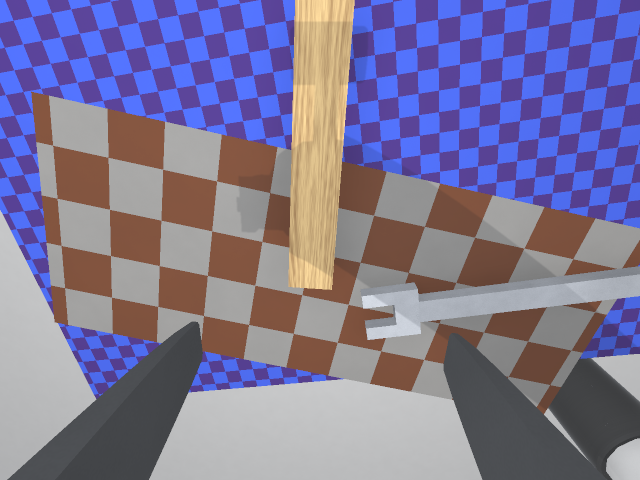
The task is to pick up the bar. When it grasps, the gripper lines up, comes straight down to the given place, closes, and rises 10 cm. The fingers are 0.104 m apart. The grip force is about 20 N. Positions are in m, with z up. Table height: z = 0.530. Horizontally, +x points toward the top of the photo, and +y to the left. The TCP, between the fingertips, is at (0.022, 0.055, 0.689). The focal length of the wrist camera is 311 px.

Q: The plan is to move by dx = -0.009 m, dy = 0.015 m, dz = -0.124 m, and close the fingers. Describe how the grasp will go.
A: The fingers miss it, and close on air.

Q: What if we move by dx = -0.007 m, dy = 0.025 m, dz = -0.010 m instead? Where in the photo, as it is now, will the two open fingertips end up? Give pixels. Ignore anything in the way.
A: (158, 336) and (380, 346)

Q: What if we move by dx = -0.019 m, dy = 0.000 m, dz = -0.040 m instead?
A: (232, 321) and (416, 329)

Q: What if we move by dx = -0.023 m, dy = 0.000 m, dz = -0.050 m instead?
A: (238, 317) and (411, 325)

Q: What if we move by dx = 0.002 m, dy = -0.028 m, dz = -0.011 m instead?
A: (270, 321) and (502, 331)

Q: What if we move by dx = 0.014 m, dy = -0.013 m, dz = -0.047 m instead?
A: (253, 263) and (443, 270)

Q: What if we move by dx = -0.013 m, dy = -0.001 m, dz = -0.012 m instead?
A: (217, 344) and (436, 354)
